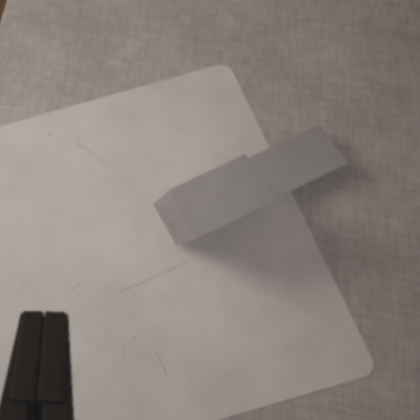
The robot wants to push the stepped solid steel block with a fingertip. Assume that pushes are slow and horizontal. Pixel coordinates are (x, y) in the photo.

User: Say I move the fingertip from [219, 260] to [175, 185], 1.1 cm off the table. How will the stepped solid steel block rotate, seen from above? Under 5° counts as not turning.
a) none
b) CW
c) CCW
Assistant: b
